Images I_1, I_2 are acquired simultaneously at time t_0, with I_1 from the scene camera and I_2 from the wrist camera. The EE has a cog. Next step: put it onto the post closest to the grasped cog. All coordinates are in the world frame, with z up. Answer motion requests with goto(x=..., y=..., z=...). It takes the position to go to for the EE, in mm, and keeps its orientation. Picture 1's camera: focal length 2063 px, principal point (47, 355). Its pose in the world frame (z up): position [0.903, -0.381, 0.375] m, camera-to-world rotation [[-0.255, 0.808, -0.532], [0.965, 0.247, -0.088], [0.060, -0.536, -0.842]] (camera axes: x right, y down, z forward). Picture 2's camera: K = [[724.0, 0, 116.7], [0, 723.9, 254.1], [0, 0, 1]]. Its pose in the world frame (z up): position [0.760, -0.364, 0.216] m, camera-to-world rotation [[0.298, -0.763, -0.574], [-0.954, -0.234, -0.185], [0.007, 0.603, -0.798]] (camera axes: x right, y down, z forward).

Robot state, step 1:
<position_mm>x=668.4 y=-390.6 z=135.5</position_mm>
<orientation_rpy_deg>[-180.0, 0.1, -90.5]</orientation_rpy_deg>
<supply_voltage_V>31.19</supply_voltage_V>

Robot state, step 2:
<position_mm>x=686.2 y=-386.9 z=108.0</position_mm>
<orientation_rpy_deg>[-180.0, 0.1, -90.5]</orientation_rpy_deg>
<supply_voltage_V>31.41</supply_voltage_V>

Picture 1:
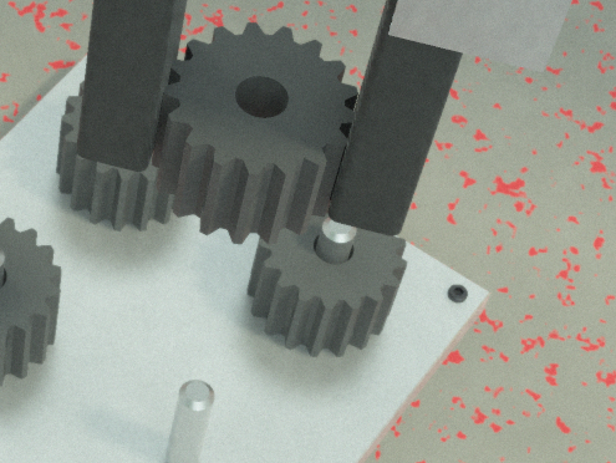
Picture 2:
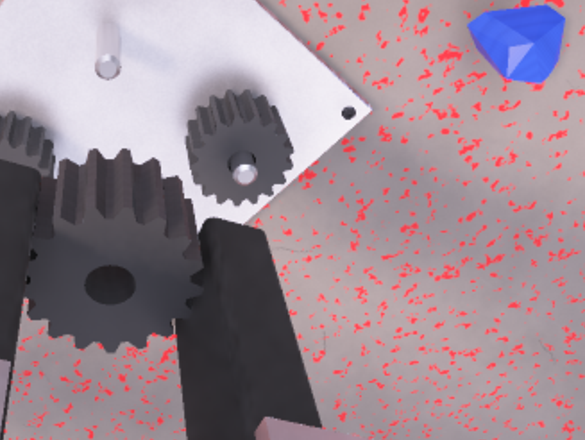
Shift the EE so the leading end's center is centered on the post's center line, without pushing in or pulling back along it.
goto(x=686.3, y=-386.2, z=108.0)
